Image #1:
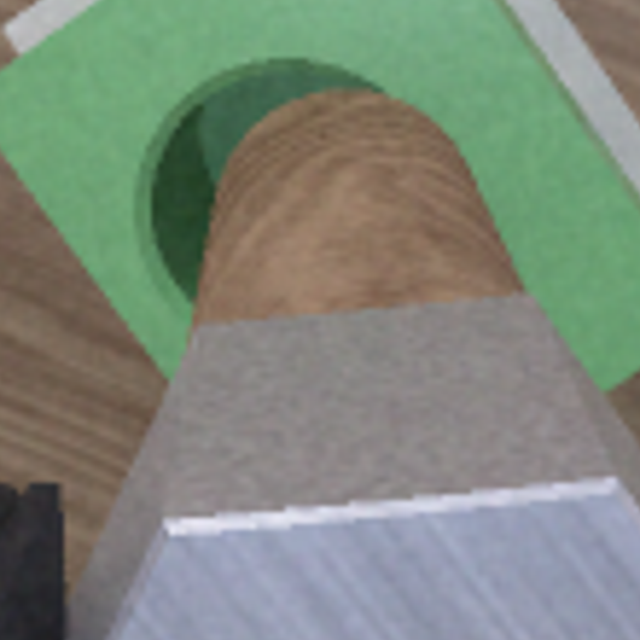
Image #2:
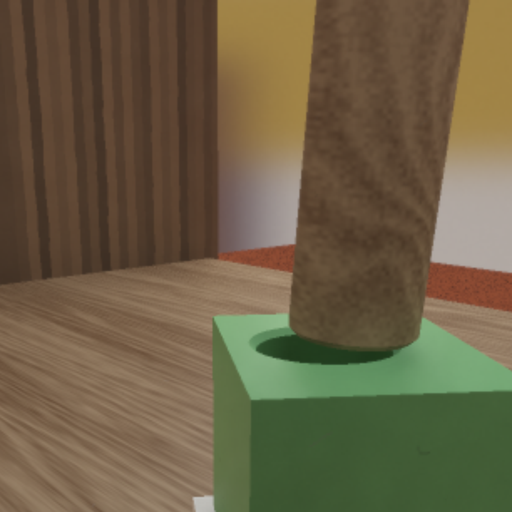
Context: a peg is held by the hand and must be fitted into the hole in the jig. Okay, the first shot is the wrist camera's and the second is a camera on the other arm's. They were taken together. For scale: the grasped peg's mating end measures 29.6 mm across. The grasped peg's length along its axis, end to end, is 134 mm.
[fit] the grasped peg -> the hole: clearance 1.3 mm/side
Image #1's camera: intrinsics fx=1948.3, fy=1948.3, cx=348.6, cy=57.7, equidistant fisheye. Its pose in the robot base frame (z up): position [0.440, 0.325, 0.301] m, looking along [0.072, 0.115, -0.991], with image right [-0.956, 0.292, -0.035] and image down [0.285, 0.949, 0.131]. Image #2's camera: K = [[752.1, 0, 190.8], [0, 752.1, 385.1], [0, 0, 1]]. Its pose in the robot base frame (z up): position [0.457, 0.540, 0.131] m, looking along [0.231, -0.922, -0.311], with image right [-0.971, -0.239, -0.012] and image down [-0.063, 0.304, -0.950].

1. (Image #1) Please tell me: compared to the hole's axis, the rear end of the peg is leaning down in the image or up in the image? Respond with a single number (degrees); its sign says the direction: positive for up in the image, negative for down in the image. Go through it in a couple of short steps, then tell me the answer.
Tip at (346, 217)
50 mm back along its center line: (361, 341)
If it were straight, that would be at (325, 339)
The difference has a component of 1.9 px down in the image
At about 11.05 px/mm, that's 1.9 / 11.05 = 0.2 mm
Its rear end leans asin(0.2 / 50) = 0° that way
=> 0
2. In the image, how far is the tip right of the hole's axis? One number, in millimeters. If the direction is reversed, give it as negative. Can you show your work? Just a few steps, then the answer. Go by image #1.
Tip at (346, 217), hole at (288, 213)
Gap along the axis ≈ 3.0 mm
Pushed straight in, it lands at (347, 212)
Its miss has a component of 58.8 px right
Scale that way ≈ 8.81 px/mm
Offset = 58.8 / 8.81 = 6.7 mm
=> 6.7
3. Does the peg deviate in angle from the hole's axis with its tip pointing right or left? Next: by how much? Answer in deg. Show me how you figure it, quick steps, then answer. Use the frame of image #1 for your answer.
Tip at (346, 217)
50 mm back along its center line: (361, 341)
If it were straight, that would be at (325, 339)
The difference has a component of 35.9 px right
At about 11.52 px/mm, that's 35.9 / 11.52 = 3.1 mm
Its rear end leans asin(3.1 / 50) = 4° that way, so its tip points left
=> 4° left
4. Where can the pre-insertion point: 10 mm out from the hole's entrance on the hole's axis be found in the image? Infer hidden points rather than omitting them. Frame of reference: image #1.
(282, 232)
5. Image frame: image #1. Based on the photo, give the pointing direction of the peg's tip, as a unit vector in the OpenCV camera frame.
[-0.03, -0.13, 0.99]
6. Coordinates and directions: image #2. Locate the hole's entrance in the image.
(323, 343)
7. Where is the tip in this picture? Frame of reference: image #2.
(352, 333)
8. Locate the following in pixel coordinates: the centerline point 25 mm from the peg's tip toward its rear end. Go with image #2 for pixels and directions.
(365, 224)
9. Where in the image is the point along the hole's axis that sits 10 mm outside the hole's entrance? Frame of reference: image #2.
(325, 301)
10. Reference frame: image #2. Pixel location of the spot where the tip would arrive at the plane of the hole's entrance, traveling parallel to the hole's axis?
(351, 346)
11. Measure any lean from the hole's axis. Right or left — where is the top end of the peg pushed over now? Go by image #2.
It is pushed over to the right.
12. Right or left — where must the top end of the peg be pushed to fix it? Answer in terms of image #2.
It must be pushed to the left.
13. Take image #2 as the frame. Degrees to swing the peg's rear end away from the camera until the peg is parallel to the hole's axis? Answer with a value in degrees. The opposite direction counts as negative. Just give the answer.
1
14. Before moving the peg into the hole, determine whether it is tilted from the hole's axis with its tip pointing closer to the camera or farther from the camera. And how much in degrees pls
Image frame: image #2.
1° farther
